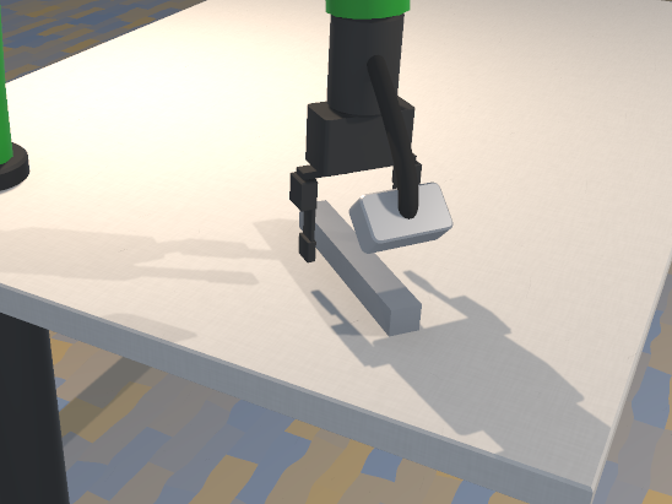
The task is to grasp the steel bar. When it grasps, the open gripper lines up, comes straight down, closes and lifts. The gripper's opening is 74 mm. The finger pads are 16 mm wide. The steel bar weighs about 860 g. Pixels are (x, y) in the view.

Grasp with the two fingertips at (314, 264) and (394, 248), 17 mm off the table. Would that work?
Yes.
